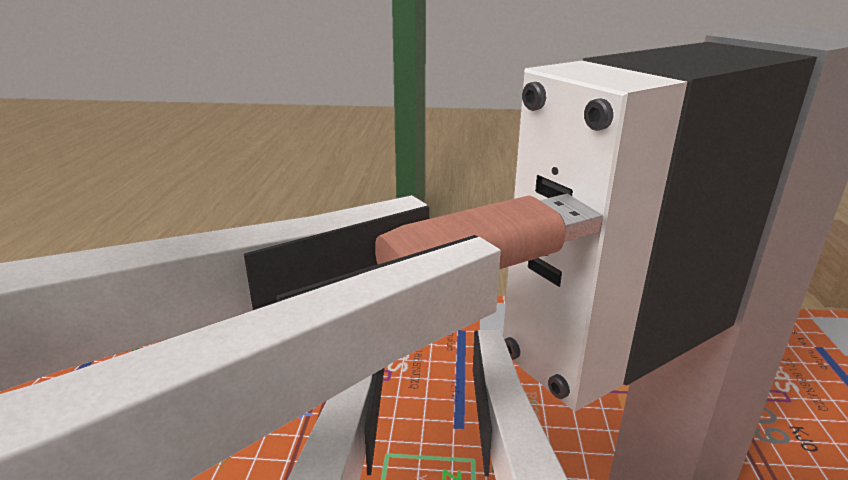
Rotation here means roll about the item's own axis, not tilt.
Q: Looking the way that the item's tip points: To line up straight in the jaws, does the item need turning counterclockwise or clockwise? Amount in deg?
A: 5 deg counterclockwise

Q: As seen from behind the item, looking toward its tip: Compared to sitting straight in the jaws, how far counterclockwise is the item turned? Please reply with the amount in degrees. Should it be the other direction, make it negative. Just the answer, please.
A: -5

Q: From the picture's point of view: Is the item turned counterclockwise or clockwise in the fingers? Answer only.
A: clockwise
